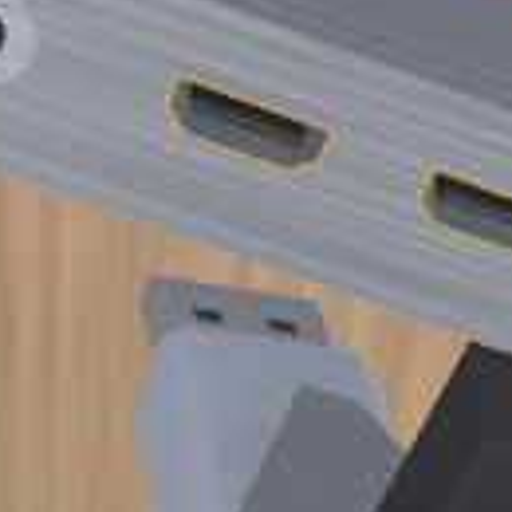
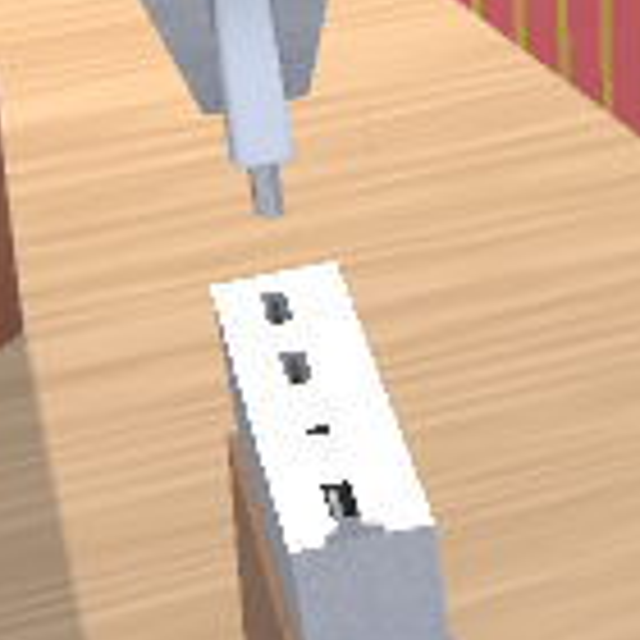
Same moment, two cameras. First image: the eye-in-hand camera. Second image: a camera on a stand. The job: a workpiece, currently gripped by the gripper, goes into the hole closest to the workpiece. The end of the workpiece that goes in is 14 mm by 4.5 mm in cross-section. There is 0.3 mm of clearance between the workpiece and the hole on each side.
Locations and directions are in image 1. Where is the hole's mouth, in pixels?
(246, 128)
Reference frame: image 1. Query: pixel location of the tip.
(224, 307)
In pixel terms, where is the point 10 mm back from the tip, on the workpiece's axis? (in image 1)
(250, 394)
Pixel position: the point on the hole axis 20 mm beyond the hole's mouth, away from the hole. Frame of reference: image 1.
(231, 240)
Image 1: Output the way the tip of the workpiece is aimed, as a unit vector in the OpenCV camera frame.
[-0.22, -0.71, 0.66]
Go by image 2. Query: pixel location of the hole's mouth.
(296, 367)
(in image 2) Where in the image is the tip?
(270, 213)
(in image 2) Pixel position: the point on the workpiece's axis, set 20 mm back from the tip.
(252, 98)
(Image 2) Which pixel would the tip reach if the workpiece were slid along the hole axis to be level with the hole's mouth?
(296, 367)
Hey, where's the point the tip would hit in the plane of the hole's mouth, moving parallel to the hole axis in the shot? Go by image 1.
(247, 128)
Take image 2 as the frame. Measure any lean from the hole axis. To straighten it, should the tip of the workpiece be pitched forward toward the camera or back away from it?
The tip should be pitched back away from the camera.
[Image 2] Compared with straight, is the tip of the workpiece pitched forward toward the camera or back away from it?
The tip is pitched forward toward the camera.
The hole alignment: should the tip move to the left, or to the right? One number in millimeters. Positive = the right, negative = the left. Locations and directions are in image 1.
-0.2
